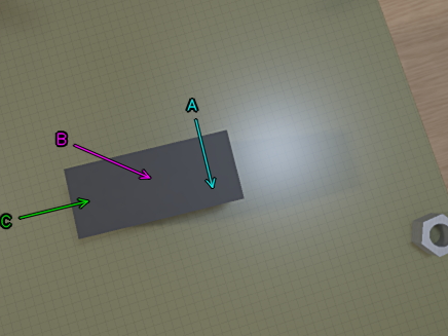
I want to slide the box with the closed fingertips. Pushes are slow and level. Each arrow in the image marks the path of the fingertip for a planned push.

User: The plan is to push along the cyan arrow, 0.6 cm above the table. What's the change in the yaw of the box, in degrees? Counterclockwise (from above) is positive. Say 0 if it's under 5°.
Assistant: -30

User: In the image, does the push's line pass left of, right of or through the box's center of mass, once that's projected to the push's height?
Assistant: Right of it

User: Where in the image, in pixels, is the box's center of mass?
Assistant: (160, 184)

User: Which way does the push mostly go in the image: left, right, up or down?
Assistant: down

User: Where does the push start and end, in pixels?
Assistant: From (195, 119) to (212, 187)
